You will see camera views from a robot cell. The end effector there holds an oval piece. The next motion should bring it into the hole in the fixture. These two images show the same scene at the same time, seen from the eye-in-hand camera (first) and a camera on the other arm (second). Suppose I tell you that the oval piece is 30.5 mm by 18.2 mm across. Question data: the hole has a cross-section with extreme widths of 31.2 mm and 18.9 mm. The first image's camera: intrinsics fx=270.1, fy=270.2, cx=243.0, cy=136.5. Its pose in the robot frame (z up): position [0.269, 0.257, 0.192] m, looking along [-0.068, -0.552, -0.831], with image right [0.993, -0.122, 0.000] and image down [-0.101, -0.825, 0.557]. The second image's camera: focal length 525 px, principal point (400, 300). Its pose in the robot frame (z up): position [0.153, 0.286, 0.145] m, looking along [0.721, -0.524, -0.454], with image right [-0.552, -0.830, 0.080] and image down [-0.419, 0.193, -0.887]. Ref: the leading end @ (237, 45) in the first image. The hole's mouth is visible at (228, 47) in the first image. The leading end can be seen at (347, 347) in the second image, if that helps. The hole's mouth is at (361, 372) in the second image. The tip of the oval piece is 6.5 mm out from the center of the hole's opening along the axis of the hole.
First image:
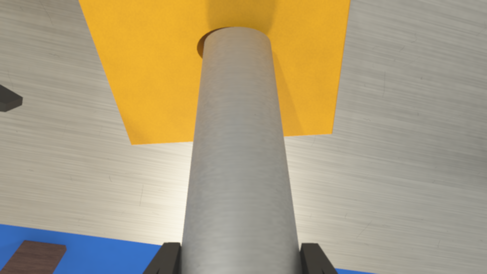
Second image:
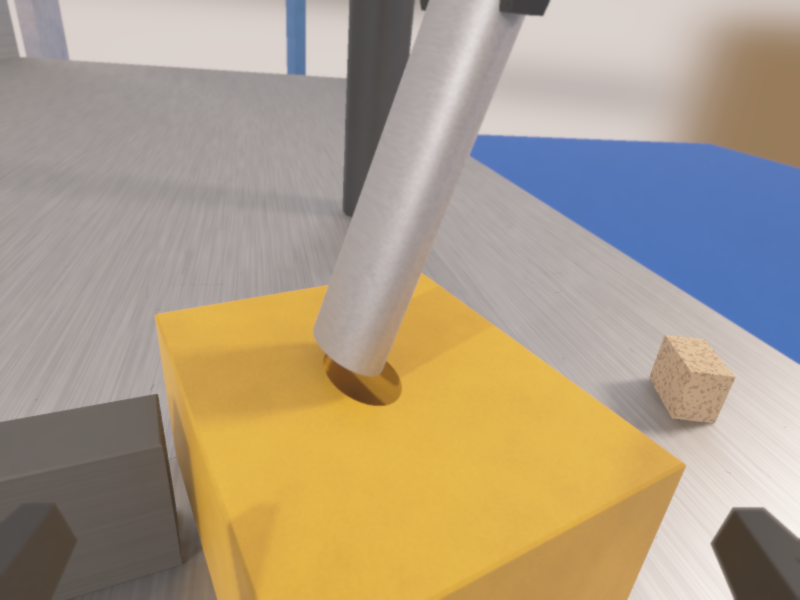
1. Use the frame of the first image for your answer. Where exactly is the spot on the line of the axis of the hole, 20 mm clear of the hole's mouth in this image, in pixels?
(226, 60)
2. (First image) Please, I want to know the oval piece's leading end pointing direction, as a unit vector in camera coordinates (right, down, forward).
[-0.02, -0.80, 0.60]
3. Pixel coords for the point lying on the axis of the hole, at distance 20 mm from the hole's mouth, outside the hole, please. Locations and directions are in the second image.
(365, 310)
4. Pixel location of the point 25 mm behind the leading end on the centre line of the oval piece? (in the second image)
(377, 265)
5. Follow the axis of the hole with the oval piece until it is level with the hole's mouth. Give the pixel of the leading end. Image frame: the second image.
(346, 366)
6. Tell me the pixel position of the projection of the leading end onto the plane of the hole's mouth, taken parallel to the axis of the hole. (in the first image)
(237, 41)
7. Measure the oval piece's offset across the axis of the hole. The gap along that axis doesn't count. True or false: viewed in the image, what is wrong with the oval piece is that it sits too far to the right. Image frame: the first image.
True
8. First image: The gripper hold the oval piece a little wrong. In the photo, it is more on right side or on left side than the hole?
Right side
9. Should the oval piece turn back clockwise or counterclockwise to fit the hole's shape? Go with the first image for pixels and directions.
counterclockwise
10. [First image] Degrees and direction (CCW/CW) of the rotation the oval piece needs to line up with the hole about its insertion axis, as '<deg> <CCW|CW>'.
4 CCW
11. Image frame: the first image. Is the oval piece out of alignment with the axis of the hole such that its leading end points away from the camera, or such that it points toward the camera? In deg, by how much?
toward, 19 degrees
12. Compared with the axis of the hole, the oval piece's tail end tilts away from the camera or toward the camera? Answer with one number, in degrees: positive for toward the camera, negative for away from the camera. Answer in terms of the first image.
-19
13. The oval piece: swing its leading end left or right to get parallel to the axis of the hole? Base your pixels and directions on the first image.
right
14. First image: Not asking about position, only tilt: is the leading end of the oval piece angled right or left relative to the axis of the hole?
left
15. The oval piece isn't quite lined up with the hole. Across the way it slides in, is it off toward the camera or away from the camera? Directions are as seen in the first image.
toward
